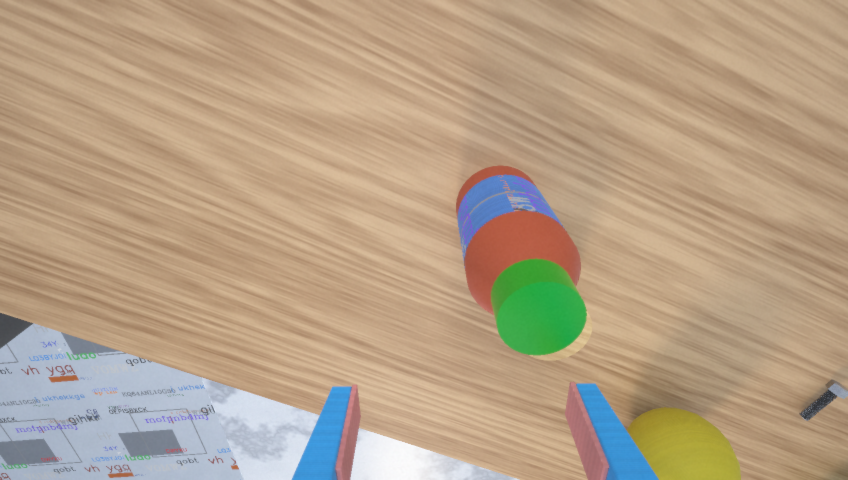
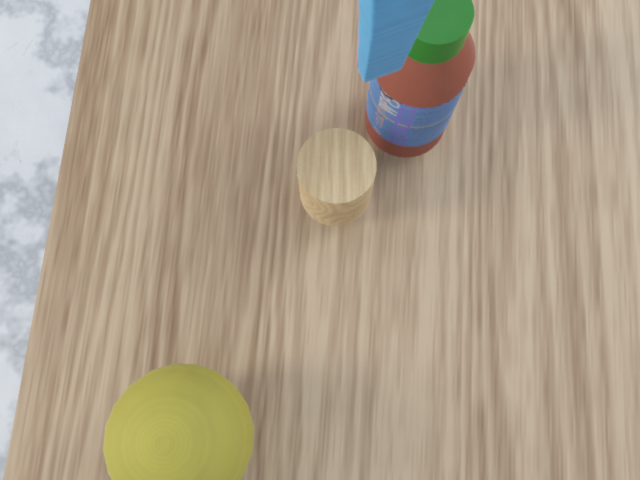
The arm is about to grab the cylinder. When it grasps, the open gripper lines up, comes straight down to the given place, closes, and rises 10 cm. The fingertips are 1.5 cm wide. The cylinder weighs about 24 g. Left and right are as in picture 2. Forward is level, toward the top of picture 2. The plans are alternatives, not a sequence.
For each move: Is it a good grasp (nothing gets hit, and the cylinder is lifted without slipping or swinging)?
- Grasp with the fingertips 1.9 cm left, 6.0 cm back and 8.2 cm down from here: No
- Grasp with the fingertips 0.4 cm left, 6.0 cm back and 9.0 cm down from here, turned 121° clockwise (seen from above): Yes
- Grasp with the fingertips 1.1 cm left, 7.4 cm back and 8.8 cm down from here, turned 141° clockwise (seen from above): No
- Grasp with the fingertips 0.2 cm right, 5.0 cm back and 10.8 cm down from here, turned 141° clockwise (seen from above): No
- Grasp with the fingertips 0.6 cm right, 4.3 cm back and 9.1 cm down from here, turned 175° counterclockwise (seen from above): Yes
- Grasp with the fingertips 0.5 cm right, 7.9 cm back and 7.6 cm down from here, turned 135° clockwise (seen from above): No
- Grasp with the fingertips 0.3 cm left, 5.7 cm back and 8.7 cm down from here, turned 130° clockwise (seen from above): Yes
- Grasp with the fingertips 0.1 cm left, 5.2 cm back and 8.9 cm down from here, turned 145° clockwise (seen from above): Yes
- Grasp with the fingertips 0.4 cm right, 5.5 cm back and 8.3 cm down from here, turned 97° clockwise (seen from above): Yes
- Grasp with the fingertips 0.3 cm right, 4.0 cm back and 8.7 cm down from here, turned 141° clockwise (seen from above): Yes
